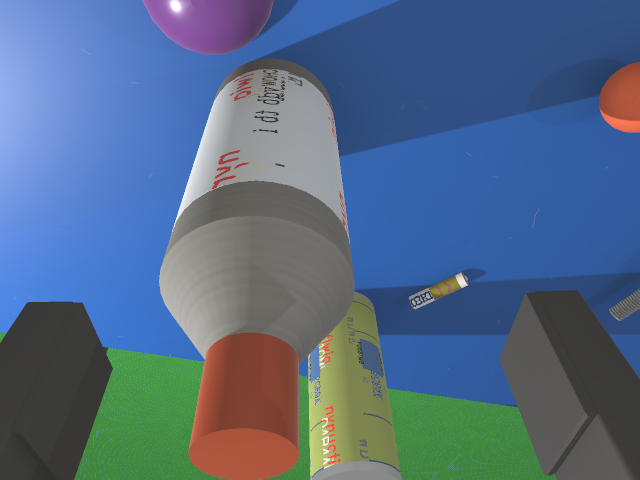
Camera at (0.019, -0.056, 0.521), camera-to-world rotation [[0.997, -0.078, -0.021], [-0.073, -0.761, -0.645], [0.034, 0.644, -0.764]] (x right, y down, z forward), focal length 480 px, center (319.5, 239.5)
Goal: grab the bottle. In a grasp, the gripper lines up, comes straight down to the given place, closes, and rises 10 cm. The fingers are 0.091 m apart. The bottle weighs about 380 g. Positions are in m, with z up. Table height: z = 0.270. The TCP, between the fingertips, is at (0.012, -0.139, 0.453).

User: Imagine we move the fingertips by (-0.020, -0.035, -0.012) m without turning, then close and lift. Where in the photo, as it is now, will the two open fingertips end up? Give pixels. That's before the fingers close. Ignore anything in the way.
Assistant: (89, 385) and (405, 377)

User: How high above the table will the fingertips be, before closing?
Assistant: 0.171 m

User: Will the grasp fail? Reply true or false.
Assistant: false

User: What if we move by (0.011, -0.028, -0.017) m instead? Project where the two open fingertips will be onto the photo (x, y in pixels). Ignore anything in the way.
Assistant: (192, 348) and (510, 340)

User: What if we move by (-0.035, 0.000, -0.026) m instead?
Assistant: (0, 266) and (346, 259)
